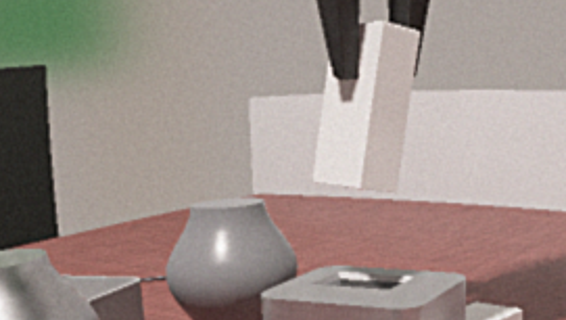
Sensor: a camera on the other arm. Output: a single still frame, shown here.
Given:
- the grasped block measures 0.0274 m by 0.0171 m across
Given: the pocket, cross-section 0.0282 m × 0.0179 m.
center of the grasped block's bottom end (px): (354, 187)
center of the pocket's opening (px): (362, 280)
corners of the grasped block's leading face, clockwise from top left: (312, 182), (348, 185), (396, 193), (359, 189)
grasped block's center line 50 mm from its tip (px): (373, 50)
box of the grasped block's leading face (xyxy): [312, 182, 396, 193]
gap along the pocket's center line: 35.2 mm
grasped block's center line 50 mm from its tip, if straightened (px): (350, 48)
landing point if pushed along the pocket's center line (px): (357, 282)
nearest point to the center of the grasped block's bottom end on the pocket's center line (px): (359, 186)
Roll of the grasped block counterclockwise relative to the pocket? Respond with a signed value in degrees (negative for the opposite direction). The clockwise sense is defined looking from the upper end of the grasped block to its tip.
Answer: -24
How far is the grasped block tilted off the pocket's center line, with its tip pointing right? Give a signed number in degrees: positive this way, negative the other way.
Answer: -9
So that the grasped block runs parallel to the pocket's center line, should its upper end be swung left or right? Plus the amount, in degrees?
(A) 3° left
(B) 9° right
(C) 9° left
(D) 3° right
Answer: C
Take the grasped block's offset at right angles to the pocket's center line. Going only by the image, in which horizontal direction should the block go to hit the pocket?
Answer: Rightward
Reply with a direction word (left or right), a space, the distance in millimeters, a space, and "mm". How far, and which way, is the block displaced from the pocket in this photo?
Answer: left 2.0 mm
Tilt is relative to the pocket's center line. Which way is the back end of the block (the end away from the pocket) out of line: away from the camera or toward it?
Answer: Away from the camera
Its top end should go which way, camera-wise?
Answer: Toward the camera.
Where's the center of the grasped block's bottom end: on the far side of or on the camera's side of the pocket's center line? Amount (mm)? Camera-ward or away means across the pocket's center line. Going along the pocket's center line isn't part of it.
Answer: Unclear from this view: probably between 14.0 mm to the camera's side and 1.0 mm to the far side. A closer look or another angle would help.
